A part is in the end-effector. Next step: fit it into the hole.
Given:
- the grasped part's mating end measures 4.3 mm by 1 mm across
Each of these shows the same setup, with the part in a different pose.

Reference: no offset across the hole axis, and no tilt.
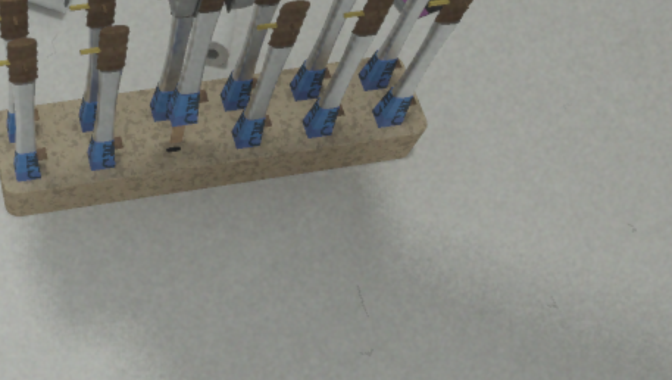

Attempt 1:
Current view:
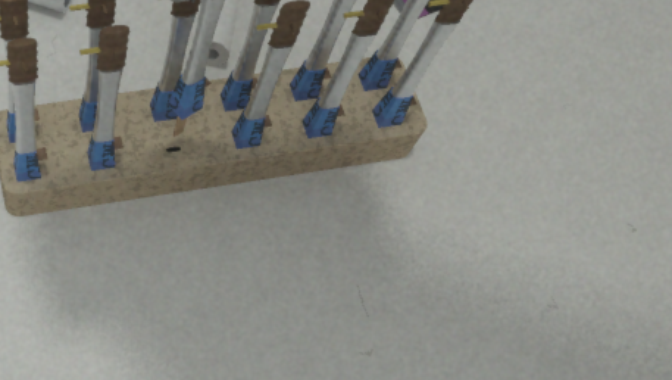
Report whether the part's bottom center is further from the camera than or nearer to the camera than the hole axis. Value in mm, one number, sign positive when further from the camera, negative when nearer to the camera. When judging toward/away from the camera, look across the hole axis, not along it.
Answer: -0.2
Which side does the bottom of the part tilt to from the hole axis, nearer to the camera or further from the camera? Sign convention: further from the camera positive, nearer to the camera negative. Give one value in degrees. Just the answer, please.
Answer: -1.3
